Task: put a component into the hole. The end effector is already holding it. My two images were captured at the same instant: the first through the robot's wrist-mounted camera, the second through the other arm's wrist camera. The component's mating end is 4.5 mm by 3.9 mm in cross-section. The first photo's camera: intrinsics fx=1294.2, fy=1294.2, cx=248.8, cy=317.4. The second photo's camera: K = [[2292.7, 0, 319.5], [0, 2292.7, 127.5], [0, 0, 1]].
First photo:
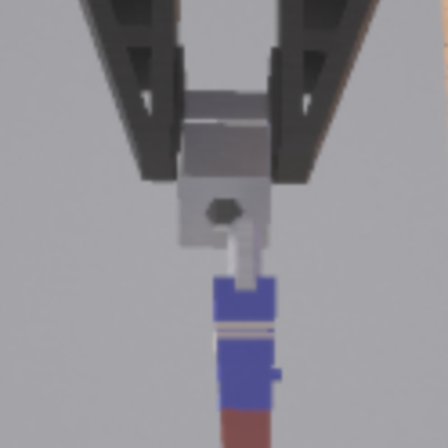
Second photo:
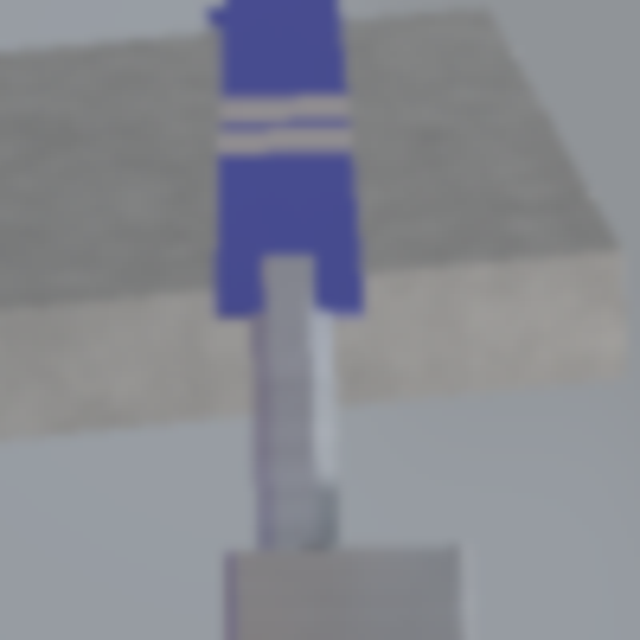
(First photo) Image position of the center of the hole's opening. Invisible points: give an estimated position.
[224, 213]
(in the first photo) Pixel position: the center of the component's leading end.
[244, 229]
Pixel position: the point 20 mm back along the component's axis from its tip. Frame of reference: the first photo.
[244, 322]
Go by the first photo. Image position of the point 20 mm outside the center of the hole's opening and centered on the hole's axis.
[222, 305]
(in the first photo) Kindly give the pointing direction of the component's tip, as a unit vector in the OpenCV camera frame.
[-0.01, -0.63, 0.77]
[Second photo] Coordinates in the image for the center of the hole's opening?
[348, 550]
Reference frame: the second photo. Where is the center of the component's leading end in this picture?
[297, 549]
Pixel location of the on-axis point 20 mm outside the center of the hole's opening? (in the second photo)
[337, 178]
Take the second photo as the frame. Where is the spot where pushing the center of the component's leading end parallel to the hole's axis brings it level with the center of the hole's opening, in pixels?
[298, 552]
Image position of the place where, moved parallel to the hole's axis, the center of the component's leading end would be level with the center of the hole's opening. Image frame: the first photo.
[244, 228]
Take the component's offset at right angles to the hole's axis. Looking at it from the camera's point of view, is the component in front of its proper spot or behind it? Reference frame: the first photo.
behind
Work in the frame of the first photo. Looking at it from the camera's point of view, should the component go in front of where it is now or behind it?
front
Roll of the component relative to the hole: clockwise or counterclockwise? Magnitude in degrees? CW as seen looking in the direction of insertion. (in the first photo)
Unclear from this view: somewhere between 12.0° clockwise and 19.0° counterclockwise. I'd look again from closer, or from another side.
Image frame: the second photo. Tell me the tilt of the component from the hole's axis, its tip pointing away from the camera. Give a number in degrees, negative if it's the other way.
-0.1
